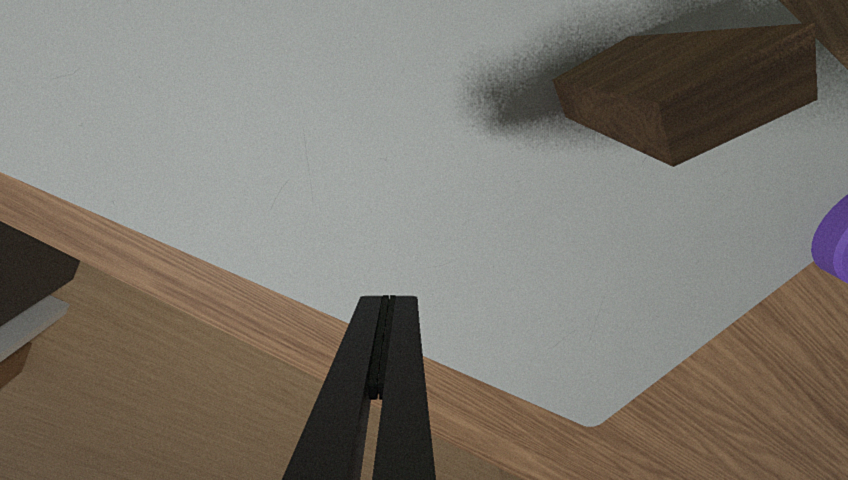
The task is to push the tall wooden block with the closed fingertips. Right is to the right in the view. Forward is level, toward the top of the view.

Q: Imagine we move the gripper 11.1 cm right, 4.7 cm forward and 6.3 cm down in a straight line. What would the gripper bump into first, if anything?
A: The tall wooden block
